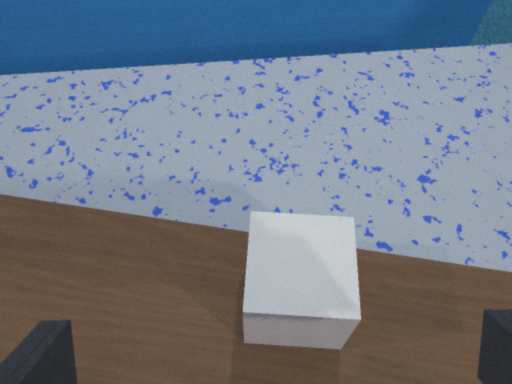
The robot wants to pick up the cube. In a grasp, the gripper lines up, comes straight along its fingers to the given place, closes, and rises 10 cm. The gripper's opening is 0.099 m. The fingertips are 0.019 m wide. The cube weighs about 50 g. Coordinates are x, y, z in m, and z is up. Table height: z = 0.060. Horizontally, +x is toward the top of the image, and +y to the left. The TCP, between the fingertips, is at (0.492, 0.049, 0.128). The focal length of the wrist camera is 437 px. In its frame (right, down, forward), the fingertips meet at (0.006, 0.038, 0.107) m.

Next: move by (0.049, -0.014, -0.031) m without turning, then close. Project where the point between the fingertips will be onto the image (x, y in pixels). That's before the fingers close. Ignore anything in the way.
(310, 231)

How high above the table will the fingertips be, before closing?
0.037 m

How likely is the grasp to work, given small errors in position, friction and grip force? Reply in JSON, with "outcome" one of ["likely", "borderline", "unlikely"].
{"outcome": "likely"}

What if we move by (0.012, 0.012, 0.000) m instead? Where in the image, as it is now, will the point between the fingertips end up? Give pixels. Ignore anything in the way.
(231, 299)

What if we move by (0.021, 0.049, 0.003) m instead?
(93, 262)

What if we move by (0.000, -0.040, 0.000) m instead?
(441, 348)

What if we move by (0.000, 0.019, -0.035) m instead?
(213, 376)

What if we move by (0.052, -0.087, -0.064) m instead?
(468, 262)
